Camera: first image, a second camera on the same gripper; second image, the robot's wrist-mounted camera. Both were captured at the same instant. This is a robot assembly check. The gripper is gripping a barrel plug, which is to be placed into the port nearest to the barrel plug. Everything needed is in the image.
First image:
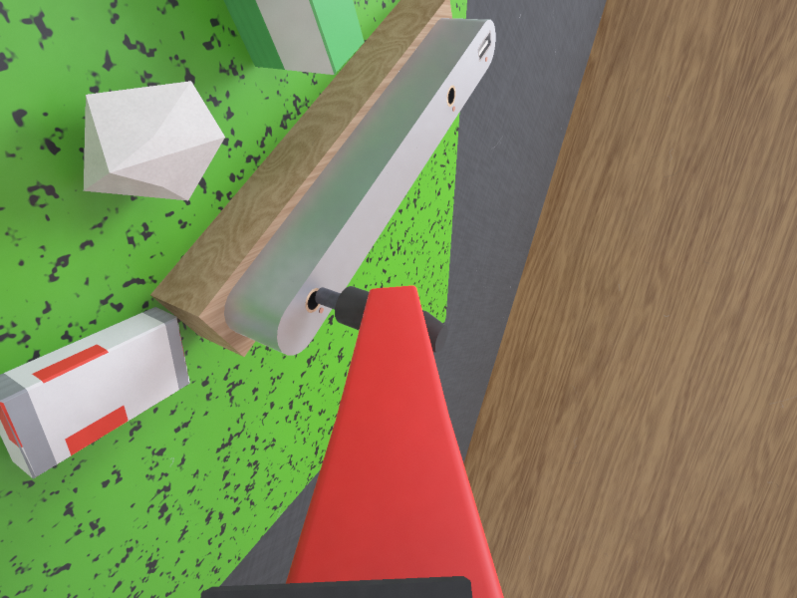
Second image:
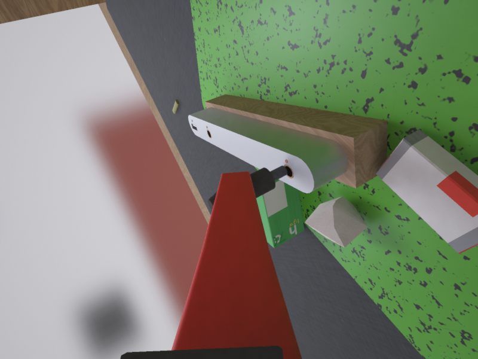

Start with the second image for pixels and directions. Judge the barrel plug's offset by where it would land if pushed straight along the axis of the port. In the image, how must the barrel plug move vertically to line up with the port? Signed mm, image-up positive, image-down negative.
-2 mm

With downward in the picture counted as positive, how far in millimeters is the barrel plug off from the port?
-2 mm

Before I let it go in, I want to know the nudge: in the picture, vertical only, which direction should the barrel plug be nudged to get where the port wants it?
Down

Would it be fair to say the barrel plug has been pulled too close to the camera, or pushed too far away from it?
pushed
